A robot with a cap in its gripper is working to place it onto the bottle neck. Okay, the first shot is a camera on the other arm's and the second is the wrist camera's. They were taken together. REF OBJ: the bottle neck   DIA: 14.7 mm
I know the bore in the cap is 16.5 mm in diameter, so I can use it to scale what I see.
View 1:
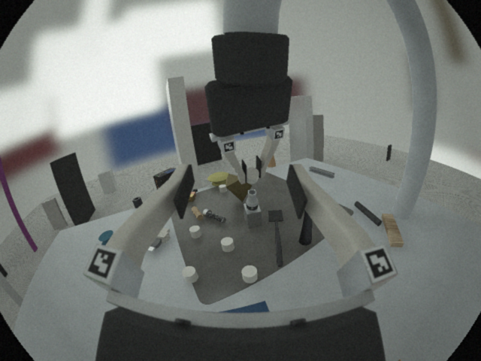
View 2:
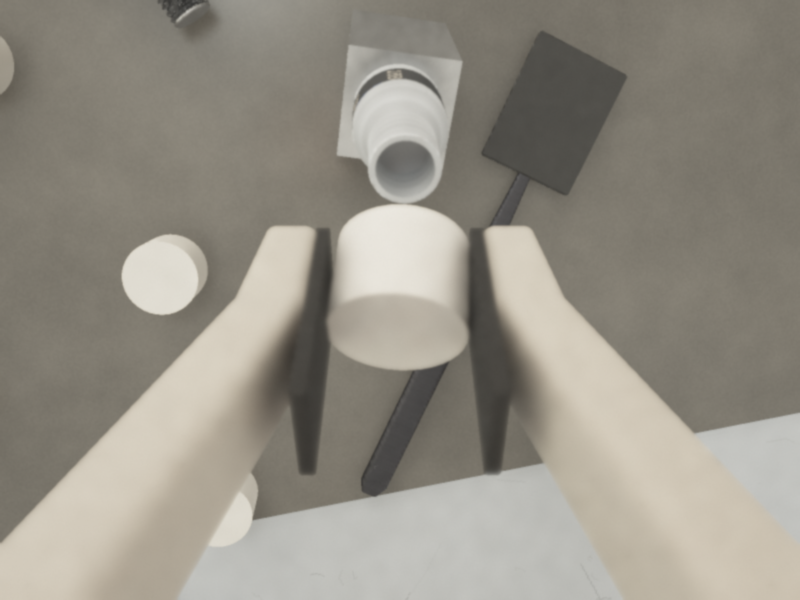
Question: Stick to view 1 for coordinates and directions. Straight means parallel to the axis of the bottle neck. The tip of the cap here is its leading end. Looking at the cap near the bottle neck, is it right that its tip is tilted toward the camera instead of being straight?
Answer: No

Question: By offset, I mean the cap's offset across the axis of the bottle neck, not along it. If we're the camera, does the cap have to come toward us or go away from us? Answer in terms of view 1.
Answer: away from us

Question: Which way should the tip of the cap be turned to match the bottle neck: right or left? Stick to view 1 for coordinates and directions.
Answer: Right

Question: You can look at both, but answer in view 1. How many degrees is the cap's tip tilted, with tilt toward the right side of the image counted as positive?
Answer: -4°

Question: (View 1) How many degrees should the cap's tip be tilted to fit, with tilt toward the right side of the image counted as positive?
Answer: 4°

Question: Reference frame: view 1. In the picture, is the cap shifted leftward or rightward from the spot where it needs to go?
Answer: It's shifted leftward.
